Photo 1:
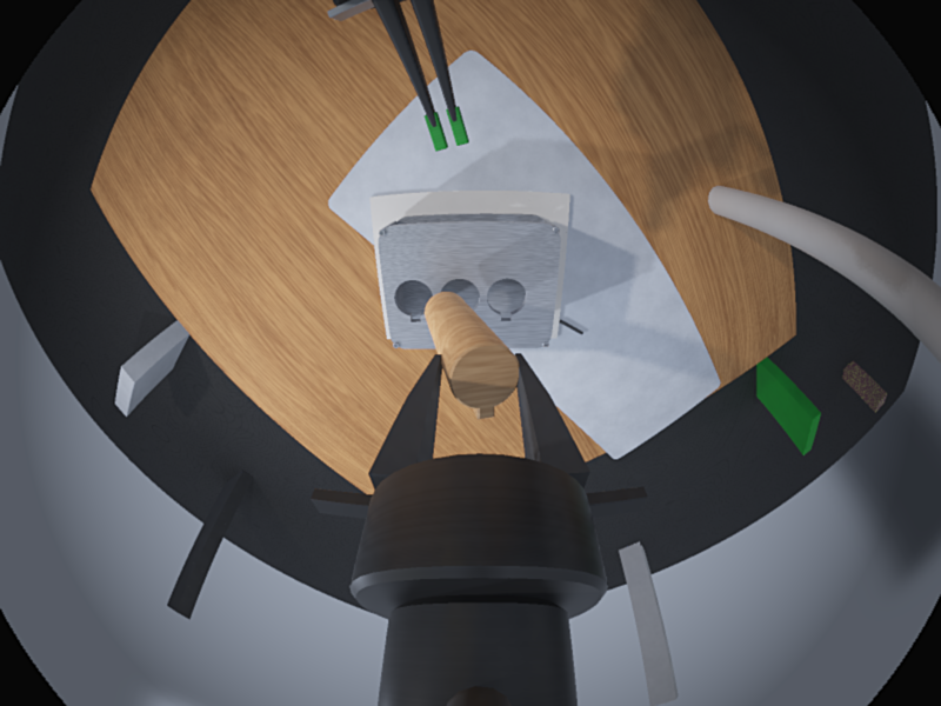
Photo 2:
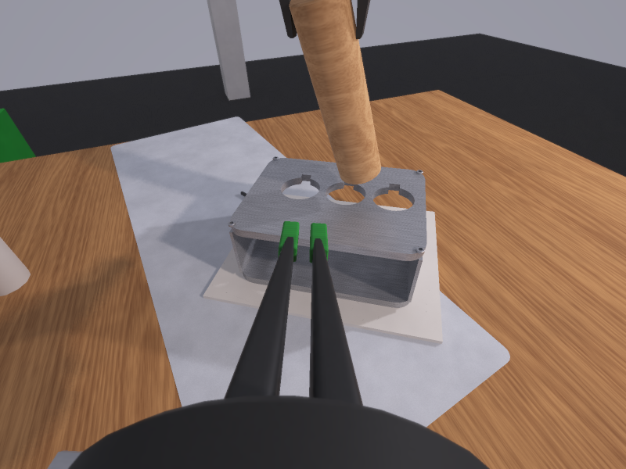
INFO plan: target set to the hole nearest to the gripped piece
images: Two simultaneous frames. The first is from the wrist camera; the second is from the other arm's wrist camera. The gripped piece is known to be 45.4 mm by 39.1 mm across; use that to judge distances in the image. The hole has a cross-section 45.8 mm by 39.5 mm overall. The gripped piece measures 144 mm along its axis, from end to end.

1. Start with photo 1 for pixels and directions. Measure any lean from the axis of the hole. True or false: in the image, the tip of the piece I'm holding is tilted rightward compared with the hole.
False

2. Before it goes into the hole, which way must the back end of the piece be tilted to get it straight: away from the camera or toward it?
The back end must be tilted 11.9° away from the camera.

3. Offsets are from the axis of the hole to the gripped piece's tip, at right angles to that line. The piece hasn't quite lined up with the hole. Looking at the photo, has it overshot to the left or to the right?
It has overshot to the left.

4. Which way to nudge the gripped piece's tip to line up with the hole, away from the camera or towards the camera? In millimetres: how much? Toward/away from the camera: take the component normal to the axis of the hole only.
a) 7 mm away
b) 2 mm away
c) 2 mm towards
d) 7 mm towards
d

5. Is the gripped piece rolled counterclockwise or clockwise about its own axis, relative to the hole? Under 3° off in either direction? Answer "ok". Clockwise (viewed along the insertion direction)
ok

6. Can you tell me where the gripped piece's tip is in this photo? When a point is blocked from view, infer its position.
(445, 311)

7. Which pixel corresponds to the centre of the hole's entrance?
(459, 297)

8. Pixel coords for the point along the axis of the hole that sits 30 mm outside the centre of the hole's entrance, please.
(458, 309)

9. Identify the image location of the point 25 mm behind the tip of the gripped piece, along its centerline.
(449, 318)

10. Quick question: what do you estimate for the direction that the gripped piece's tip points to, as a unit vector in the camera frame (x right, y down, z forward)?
[-0.21, -0.38, 0.90]

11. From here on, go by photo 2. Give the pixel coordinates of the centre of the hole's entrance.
(345, 193)

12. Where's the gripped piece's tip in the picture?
(360, 171)

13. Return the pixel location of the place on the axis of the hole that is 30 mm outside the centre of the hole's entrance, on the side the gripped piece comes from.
(346, 165)

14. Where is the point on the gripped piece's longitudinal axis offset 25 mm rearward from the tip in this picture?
(355, 149)

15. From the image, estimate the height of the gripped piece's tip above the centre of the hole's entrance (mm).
23

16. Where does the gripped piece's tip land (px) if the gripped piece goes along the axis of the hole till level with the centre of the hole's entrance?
(358, 191)

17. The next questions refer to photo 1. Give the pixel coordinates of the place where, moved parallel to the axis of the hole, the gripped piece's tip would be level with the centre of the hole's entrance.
(447, 302)

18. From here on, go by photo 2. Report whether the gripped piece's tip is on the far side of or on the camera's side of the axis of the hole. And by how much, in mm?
4 mm to the far side
